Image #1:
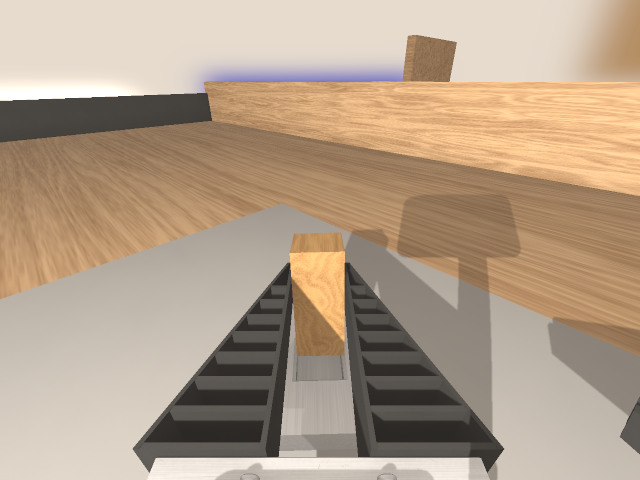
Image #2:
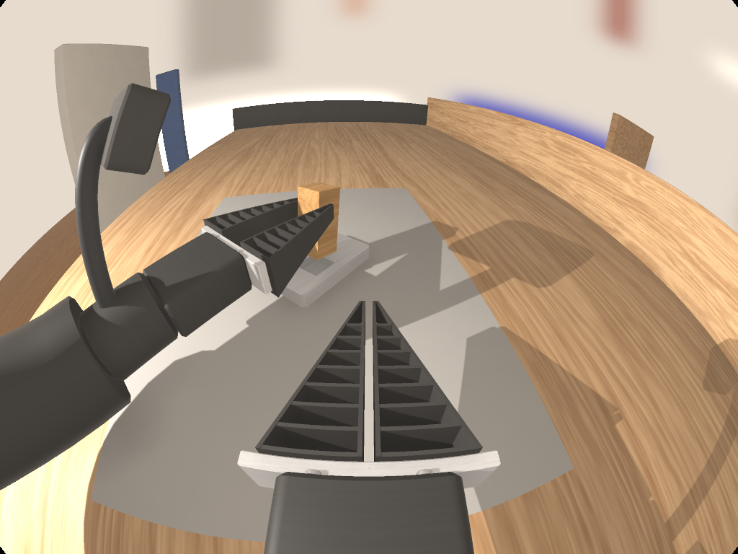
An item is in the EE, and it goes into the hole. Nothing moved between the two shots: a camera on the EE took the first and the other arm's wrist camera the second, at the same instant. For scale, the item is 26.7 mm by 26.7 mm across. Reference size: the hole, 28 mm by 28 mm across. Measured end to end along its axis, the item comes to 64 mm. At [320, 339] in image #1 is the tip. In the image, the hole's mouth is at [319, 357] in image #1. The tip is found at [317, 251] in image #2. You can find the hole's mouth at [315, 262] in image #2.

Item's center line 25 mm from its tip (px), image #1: [319, 304]
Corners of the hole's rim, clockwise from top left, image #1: [297, 339], [339, 338], [344, 376], [295, 378]
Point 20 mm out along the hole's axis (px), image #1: [319, 334]
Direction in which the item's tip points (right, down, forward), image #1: [0.03, 0.93, 0.37]
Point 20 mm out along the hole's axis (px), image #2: [314, 245]
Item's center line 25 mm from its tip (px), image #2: [317, 227]
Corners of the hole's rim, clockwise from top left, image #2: [295, 263], [314, 251], [335, 260], [316, 274]
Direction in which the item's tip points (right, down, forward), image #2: [-0.10, 0.85, 0.51]
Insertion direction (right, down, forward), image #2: [-0.04, 0.79, 0.61]
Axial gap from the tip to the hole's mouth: 12.1 mm
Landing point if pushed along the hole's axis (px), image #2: [318, 261]
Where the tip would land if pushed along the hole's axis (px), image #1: [320, 353]
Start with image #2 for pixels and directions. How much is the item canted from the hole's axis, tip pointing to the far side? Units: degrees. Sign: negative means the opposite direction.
-6.0
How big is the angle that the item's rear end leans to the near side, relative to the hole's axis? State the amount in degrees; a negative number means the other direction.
-6.0
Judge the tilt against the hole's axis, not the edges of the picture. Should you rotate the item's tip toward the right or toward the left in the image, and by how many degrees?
Toward the right, 4.5°
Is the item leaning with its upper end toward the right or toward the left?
Its upper end is leaning toward the right.
